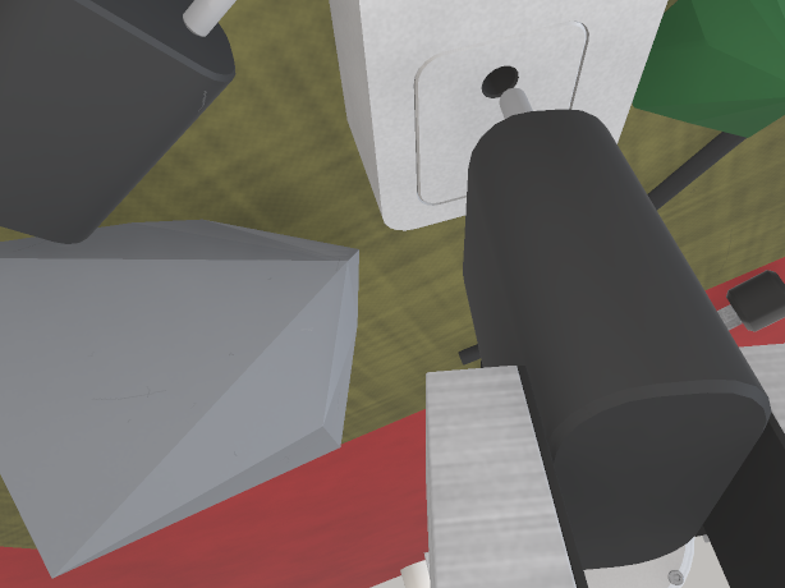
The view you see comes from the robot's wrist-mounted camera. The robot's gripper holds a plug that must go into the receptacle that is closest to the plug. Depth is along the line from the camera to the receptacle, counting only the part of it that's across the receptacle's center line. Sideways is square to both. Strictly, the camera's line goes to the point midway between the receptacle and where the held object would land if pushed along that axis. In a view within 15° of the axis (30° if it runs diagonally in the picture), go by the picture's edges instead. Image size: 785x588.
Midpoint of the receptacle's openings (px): [495, 125]
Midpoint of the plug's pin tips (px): [506, 150]
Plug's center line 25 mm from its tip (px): [541, 243]
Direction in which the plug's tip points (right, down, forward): [-0.08, -0.71, 0.70]
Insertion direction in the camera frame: [-0.29, -0.83, 0.48]
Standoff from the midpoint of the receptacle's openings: 6.6 mm
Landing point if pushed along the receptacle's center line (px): [493, 124]
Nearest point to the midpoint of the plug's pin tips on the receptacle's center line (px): [508, 151]
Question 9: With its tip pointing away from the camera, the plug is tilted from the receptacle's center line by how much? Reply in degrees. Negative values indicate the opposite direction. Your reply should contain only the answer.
19
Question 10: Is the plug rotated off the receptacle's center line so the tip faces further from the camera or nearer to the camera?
Further
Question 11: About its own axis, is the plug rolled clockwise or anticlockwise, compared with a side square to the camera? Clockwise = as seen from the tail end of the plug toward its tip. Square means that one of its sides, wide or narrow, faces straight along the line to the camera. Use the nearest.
Clockwise
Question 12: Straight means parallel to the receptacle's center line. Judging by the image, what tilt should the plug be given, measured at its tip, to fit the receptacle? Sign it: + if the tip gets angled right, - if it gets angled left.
-4°
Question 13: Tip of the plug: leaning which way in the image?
Right
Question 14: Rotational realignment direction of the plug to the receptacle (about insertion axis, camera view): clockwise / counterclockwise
counterclockwise
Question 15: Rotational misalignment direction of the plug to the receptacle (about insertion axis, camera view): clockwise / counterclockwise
clockwise
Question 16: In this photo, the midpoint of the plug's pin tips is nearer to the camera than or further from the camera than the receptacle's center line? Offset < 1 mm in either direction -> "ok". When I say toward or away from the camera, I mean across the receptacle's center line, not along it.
ok
